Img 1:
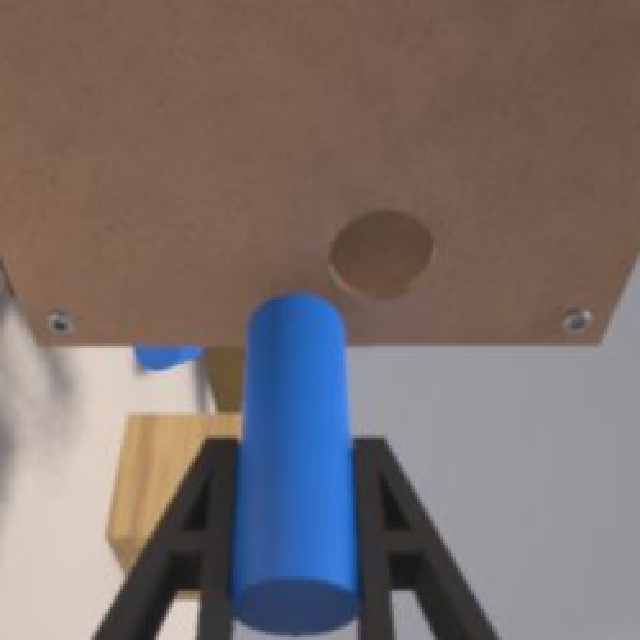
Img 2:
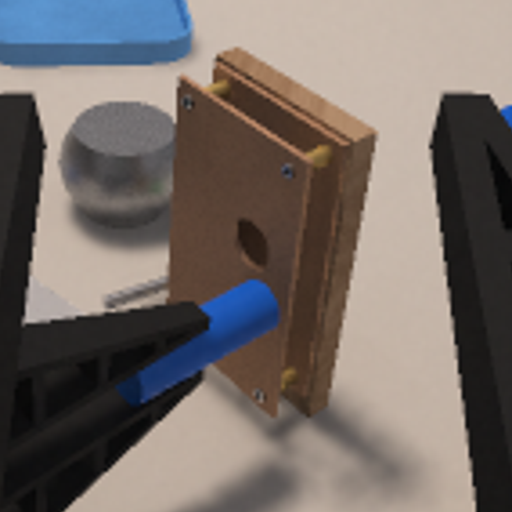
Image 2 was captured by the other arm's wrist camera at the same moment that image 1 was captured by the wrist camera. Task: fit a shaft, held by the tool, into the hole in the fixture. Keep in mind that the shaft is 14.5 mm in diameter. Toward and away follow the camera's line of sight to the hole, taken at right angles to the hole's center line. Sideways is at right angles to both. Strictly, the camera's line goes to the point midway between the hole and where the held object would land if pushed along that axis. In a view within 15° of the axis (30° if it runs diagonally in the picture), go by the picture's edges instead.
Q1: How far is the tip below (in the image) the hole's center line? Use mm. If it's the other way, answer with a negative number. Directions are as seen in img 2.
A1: 15.7
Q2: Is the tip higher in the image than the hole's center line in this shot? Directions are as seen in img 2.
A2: no
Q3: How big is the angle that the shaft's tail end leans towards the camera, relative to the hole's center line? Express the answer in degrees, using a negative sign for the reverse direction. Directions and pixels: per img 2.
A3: 0.7
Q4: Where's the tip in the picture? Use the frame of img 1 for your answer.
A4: [295, 332]
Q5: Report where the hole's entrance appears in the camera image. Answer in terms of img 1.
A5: [381, 258]
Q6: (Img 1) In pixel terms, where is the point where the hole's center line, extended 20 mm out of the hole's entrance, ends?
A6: [391, 356]
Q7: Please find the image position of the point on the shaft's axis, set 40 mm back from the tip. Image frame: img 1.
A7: [295, 566]
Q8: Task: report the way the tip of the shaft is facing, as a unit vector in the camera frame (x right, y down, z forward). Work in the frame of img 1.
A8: [0.00, -0.80, 0.60]
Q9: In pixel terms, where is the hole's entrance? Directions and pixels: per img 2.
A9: [250, 244]
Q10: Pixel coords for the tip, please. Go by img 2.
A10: [261, 304]
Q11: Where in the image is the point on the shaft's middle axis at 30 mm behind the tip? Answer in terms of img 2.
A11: [174, 351]
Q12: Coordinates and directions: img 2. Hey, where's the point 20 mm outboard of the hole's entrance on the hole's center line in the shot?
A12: [193, 272]
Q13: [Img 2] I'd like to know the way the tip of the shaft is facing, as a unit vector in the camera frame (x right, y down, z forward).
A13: [0.75, -0.30, 0.59]
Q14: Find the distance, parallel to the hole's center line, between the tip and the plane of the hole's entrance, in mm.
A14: 3.8 mm
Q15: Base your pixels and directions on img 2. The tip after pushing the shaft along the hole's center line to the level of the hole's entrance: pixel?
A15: [271, 298]
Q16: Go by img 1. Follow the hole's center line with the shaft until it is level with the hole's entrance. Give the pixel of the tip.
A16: [295, 315]
